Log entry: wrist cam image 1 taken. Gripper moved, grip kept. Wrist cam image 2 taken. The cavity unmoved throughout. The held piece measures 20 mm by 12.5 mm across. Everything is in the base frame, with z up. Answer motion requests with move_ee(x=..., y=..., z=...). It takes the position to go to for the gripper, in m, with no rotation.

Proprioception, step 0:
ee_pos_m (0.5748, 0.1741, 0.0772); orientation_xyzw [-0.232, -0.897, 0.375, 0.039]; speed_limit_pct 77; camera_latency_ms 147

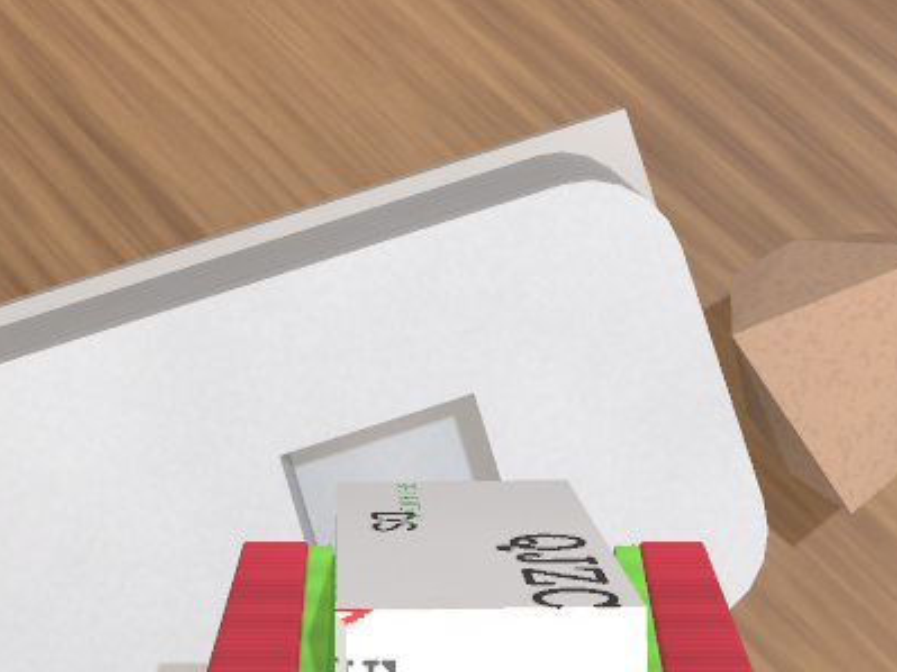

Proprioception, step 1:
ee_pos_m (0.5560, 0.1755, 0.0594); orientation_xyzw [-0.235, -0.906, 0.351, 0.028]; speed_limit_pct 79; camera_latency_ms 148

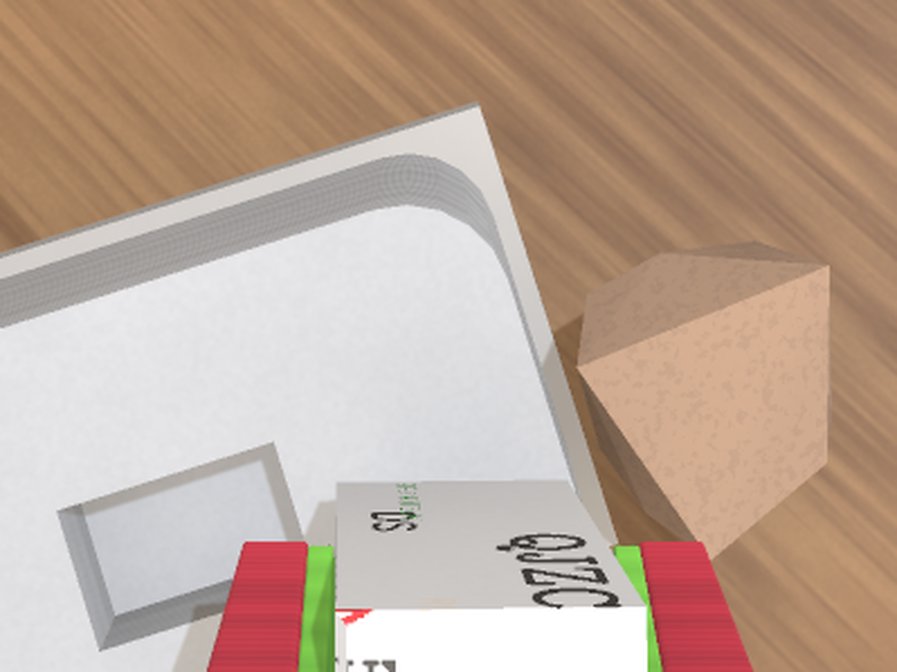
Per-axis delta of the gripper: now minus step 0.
(-0.0188, 0.0014, -0.0178)
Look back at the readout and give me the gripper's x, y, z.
(0.5560, 0.1755, 0.0594)
